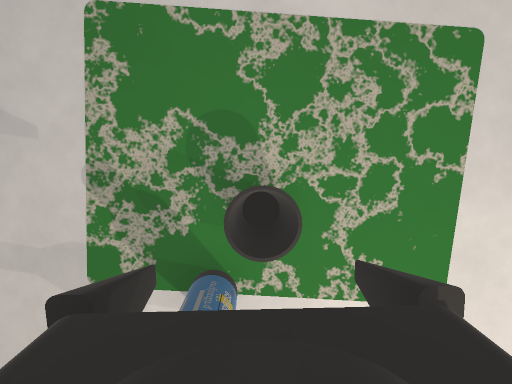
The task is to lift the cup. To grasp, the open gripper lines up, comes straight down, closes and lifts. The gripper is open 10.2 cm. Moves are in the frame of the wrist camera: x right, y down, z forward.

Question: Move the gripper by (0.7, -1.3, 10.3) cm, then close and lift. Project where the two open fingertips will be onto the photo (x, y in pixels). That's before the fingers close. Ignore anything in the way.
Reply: (204, 226) and (321, 223)

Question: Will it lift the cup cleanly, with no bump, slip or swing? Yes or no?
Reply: No

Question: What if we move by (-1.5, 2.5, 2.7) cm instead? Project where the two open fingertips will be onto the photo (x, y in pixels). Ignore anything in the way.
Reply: (146, 303) and (315, 299)

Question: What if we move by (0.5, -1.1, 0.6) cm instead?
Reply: (168, 251) and (359, 247)
